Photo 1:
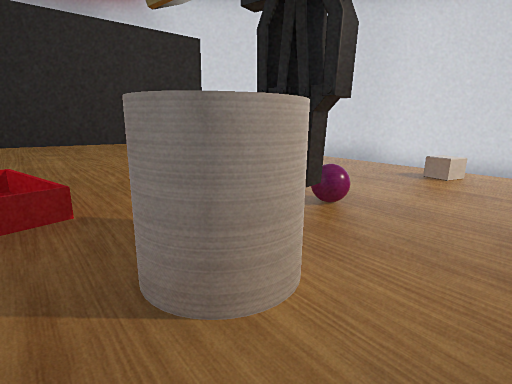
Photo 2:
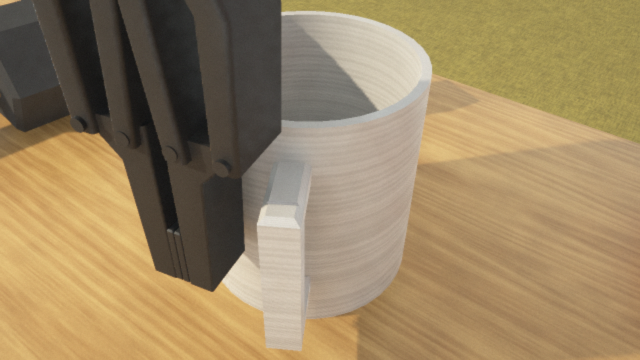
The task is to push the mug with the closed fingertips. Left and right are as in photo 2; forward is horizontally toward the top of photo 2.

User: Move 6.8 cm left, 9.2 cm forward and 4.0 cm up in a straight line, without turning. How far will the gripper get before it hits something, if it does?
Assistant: About 0.9 cm
